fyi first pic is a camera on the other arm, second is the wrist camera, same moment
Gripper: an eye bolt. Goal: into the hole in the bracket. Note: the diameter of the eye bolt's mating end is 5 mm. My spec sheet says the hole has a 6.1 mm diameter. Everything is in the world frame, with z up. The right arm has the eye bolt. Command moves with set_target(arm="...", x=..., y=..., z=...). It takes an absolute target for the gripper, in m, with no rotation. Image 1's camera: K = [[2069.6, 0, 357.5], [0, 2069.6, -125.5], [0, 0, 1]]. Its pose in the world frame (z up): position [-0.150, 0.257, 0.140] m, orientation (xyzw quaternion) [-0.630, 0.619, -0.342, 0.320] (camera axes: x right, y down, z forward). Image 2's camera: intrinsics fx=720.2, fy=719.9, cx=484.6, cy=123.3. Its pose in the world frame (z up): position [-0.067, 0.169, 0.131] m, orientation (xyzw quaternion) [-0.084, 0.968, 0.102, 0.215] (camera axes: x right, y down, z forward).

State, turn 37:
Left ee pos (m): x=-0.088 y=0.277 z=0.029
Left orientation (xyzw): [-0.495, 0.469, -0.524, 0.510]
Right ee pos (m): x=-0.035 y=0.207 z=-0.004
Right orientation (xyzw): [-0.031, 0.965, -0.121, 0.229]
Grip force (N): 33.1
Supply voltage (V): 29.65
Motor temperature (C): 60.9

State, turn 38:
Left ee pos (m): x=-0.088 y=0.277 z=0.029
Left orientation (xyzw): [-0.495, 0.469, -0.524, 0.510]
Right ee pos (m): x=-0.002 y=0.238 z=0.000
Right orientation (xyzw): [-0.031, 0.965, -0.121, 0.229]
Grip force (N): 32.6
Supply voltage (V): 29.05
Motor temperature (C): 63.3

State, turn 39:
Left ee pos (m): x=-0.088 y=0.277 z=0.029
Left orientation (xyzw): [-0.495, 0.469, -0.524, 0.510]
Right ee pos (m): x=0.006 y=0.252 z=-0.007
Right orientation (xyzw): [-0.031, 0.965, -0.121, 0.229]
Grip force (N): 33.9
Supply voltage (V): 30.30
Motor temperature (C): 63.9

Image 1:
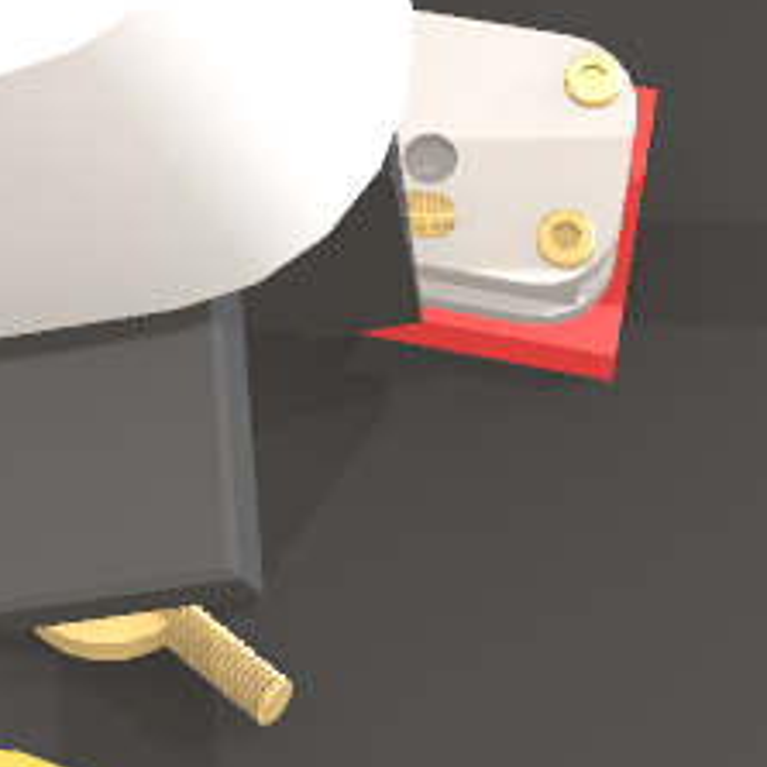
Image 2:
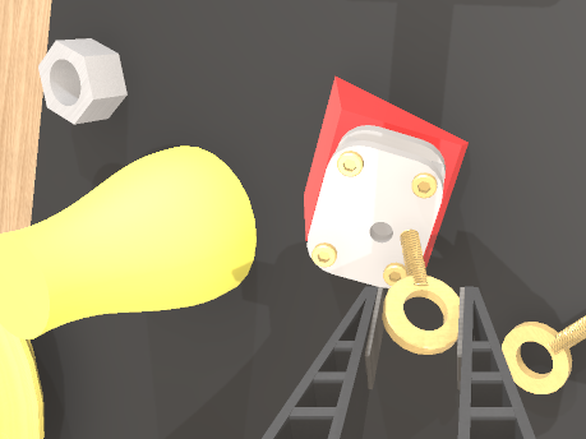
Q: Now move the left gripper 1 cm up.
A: set_target(arm="left", x=-0.088, y=0.277, z=0.039)
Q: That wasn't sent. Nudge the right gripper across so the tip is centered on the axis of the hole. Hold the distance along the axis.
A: set_target(arm="right", x=0.013, y=0.253, z=-0.004)
